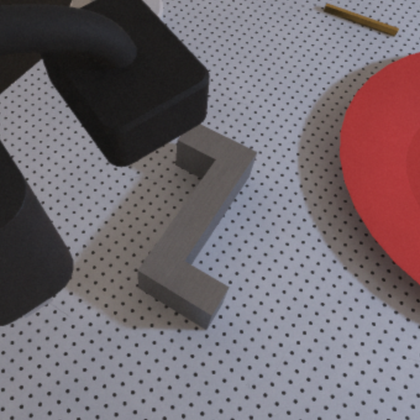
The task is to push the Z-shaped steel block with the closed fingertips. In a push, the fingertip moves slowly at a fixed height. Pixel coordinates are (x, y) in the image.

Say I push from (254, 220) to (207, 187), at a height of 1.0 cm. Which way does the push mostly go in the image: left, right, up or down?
left

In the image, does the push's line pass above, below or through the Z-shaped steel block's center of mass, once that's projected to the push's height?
Above it

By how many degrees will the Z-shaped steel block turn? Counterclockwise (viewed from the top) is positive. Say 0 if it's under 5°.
25
